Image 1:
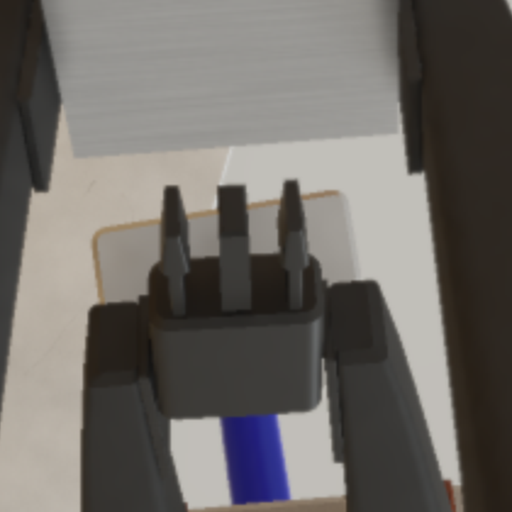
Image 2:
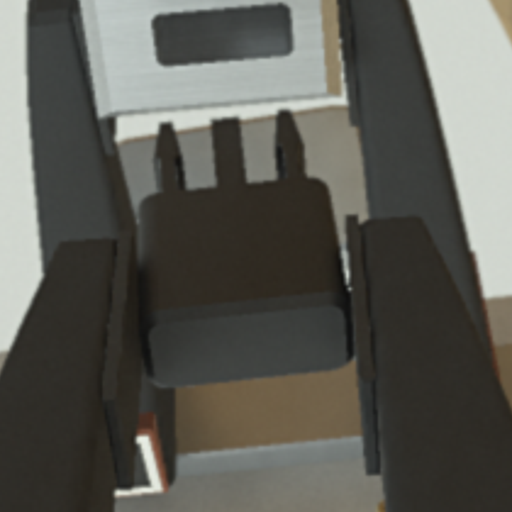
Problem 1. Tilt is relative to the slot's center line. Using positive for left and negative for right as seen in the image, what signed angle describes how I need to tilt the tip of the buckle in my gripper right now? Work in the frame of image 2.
-2°
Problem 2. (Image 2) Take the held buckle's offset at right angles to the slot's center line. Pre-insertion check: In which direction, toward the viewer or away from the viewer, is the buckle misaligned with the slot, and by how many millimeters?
Away from the viewer, 3 mm
